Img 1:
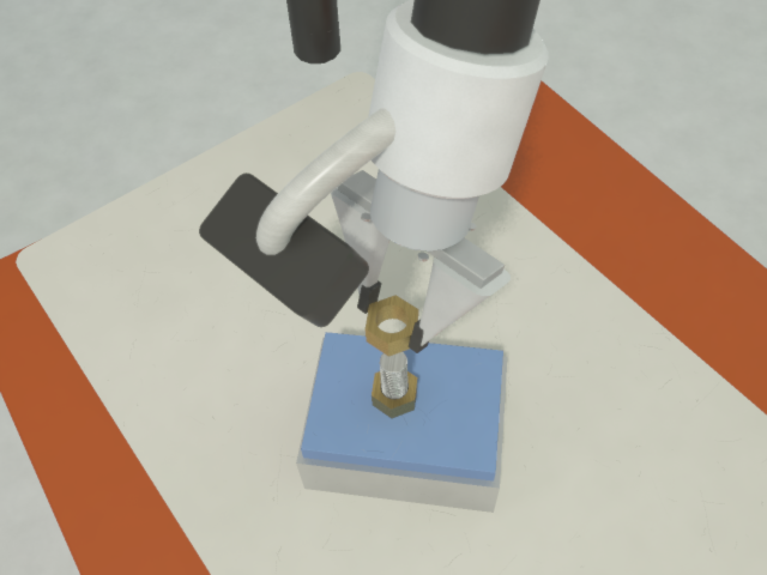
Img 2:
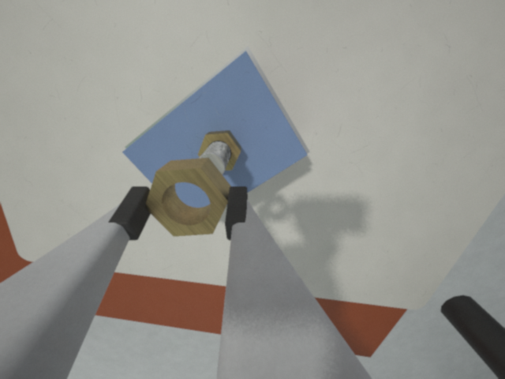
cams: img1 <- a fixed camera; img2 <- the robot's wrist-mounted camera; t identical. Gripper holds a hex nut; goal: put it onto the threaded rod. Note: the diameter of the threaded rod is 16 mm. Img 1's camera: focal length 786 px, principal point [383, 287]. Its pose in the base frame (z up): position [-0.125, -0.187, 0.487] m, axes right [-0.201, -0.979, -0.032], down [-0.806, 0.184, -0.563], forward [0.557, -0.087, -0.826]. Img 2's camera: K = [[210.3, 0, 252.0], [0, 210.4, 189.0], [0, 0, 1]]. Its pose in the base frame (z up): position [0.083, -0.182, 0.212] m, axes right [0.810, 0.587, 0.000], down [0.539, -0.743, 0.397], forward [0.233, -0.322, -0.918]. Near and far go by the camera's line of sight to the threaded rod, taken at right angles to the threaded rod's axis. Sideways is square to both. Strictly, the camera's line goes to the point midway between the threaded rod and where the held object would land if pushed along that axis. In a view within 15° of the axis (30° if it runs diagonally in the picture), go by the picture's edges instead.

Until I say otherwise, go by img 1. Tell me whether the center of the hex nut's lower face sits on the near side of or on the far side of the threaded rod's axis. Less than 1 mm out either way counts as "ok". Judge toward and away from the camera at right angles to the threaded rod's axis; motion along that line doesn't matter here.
ok
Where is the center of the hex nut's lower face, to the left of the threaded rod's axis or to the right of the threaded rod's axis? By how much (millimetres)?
Right, 0.3 mm
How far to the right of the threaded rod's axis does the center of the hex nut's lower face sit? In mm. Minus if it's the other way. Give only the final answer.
0.3
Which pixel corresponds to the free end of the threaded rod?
[393, 360]
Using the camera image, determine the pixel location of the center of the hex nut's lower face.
[392, 332]
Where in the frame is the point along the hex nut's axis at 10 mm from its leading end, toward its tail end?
[392, 322]
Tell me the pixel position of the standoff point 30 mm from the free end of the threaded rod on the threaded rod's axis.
[392, 332]
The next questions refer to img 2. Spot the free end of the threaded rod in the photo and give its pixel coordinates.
[210, 166]
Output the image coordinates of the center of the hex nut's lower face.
[195, 189]
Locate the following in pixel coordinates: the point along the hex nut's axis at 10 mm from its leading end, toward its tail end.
[189, 200]
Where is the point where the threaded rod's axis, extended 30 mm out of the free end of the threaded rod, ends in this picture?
[197, 188]
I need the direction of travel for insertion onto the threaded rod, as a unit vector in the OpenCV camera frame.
[0.00, -0.40, 0.92]
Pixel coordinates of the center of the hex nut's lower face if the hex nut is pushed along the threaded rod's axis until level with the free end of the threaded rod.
[209, 166]
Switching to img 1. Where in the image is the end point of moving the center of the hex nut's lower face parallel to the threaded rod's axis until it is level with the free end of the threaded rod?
[393, 361]
